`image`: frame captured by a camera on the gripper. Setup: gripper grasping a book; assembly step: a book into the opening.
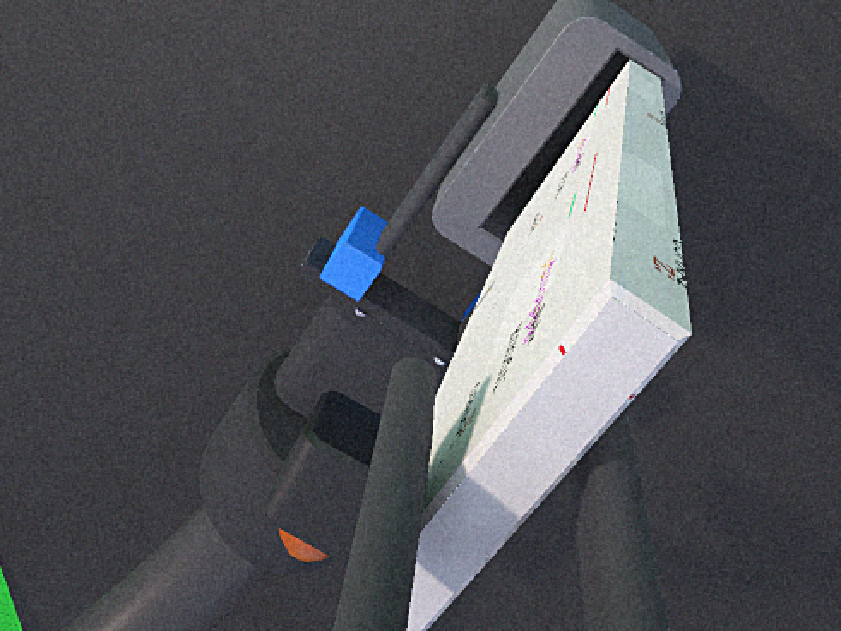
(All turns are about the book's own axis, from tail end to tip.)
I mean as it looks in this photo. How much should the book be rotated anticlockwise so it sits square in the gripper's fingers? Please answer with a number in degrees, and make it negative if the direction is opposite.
26.8
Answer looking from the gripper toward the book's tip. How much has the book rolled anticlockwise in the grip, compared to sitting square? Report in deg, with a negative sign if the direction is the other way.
-26.8
